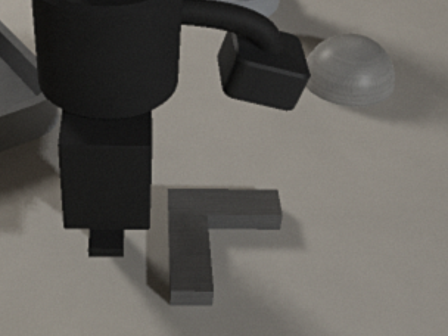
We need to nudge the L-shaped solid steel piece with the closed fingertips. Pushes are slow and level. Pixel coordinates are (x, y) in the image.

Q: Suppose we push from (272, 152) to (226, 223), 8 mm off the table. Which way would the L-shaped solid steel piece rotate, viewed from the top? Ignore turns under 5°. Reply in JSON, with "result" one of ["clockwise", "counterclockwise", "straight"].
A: {"result": "clockwise"}

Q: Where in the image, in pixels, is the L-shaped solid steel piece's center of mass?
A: (208, 231)

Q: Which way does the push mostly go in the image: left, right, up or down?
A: down
